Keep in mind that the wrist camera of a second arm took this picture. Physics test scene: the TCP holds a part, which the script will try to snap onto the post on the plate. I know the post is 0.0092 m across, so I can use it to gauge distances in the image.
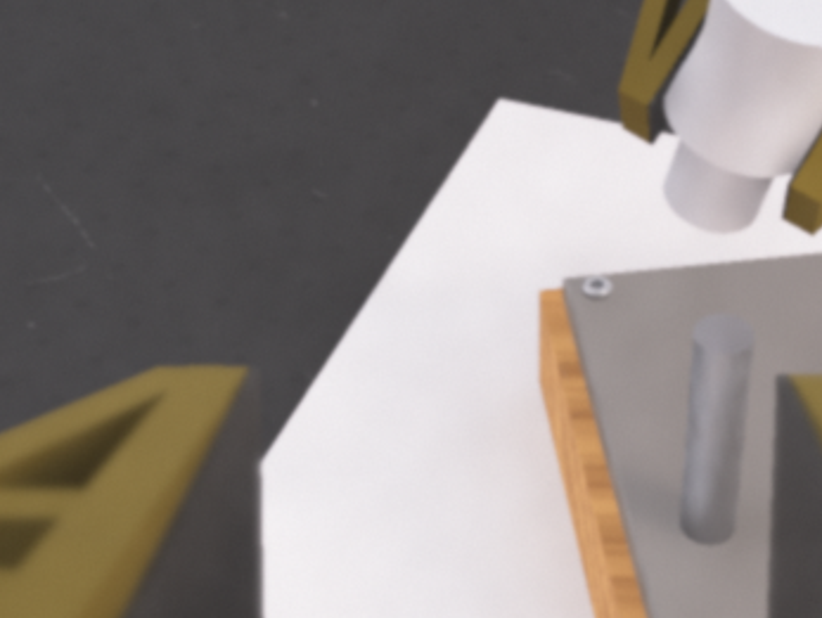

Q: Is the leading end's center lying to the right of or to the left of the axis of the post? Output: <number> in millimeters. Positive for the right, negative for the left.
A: -3.6
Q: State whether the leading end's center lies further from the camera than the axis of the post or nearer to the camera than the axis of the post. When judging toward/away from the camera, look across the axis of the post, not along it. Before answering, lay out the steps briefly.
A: Leading end at [710, 197], post at [723, 333]
Gap along the axis ≈ 16.6 mm
Pushed straight on, it lands at [704, 282]
Its miss has a component of 49.9 px further from the camera
Scale that way ≈ 4.27 px/mm
Offset = 49.9 / 4.27 = 11.7 mm
Answer: Further
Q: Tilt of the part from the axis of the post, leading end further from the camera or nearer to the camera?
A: Further
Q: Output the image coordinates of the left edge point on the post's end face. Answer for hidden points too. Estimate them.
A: [693, 331]
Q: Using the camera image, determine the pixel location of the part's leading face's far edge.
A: [714, 164]
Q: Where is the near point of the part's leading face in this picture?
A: [706, 232]
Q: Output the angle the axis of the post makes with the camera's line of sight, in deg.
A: 49 degrees
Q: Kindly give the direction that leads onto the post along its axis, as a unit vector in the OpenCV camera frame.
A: [0.02, 0.78, 0.63]
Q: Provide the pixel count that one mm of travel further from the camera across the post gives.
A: 4.4
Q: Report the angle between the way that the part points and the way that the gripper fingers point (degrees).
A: 58 degrees
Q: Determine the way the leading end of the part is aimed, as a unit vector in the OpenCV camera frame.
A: [-0.19, 0.66, 0.72]
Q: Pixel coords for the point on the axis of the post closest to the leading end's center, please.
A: [731, 248]
